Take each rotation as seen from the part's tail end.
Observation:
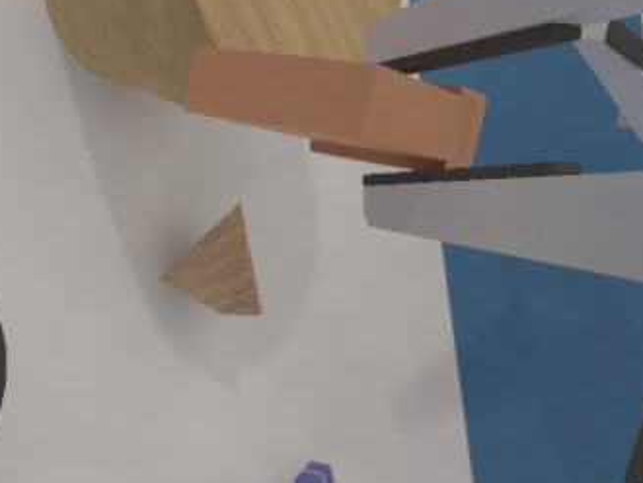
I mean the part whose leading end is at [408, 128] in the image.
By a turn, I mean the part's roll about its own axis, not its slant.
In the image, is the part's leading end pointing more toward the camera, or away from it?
away
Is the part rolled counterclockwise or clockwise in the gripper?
clockwise
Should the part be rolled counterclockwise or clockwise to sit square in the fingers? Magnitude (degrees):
counterclockwise, 12 degrees
